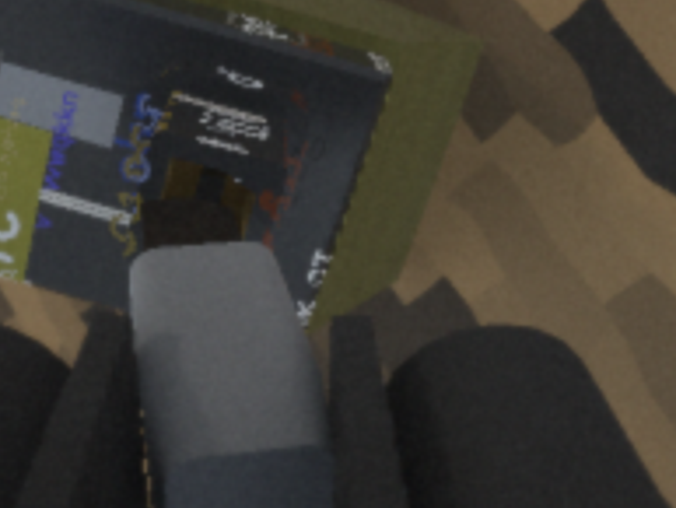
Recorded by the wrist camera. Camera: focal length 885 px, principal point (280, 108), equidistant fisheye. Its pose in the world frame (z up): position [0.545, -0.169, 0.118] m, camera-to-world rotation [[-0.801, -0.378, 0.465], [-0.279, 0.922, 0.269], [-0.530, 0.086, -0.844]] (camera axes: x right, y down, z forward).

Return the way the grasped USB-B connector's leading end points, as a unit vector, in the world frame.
[0.71, 0.00, -0.71]
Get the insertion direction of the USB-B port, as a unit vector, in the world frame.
[0.54, 0.00, -0.84]
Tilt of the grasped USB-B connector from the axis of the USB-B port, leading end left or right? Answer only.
left
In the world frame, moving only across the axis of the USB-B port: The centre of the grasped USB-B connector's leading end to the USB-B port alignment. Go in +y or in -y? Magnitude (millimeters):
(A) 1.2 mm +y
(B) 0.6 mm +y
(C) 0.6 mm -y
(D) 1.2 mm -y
D
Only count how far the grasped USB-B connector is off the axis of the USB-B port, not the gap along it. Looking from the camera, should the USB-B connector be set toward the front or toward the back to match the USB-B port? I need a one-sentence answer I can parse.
It should be set toward the front.
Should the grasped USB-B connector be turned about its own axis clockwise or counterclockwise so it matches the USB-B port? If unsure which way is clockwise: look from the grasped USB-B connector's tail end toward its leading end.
clockwise
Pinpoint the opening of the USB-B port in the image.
(203, 214)
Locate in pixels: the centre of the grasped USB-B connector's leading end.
(187, 241)
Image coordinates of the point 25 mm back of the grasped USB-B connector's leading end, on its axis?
(232, 443)
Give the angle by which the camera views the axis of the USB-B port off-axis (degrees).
24°
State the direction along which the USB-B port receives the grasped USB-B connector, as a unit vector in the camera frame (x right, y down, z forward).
[0.01, -0.28, 0.96]
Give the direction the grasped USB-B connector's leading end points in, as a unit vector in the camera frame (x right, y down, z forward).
[-0.19, -0.33, 0.93]
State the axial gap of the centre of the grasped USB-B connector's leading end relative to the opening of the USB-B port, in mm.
3.5 mm
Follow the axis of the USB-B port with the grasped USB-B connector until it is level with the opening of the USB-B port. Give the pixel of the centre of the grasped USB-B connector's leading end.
(191, 224)
